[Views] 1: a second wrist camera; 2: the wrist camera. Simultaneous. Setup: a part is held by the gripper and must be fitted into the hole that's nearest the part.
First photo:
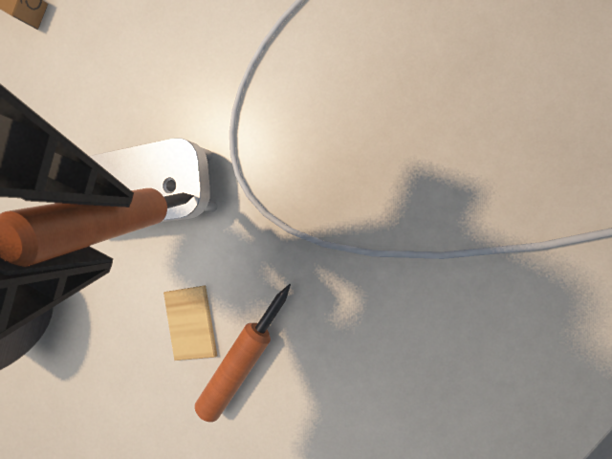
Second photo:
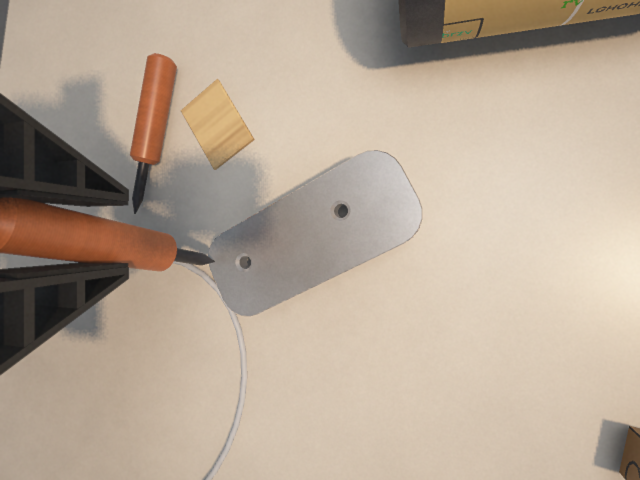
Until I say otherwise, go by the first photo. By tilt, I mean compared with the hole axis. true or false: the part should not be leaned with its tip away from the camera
true

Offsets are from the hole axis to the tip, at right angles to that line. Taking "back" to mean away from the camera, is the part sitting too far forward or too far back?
too far forward

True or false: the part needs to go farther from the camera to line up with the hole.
True

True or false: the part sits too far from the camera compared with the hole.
False

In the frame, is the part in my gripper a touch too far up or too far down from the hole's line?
down

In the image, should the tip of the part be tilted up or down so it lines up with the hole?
down

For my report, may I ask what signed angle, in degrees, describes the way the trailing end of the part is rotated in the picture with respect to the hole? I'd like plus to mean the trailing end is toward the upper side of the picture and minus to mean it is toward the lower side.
-12°
